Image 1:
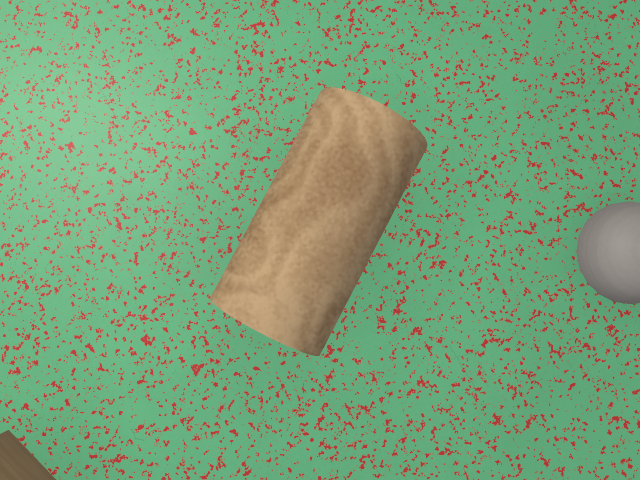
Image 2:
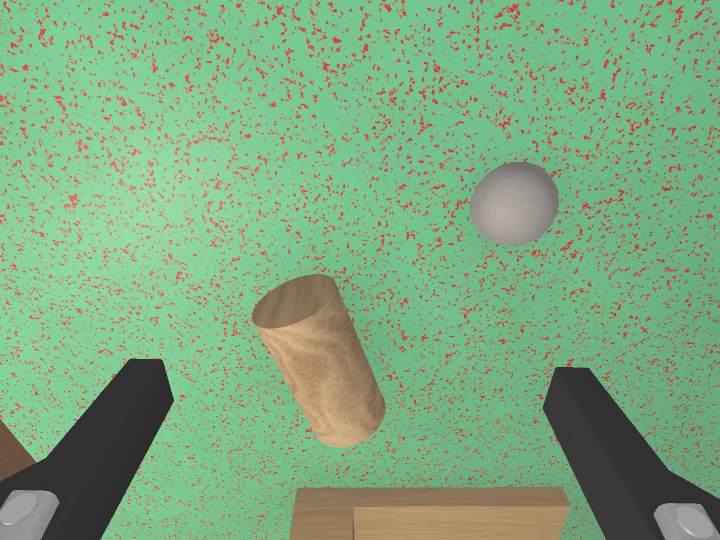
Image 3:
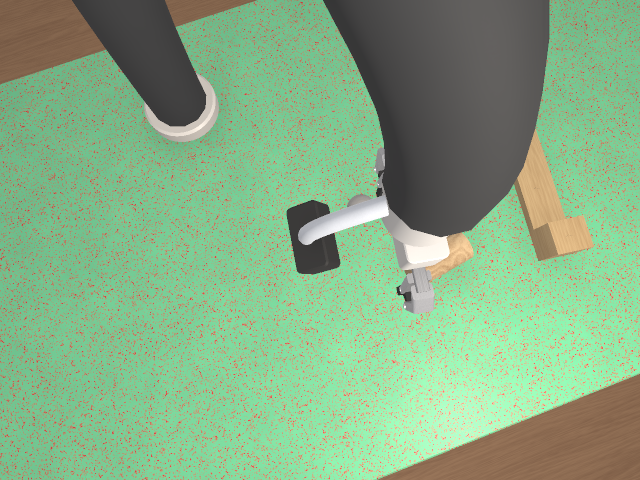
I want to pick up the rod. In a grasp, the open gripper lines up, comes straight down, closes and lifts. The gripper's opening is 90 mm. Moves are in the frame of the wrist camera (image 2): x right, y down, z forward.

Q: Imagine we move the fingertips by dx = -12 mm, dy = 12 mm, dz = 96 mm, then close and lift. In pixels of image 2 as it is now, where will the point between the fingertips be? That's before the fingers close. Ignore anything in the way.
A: [332, 353]

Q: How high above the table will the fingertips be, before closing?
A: 16 mm

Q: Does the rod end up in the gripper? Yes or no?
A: Yes
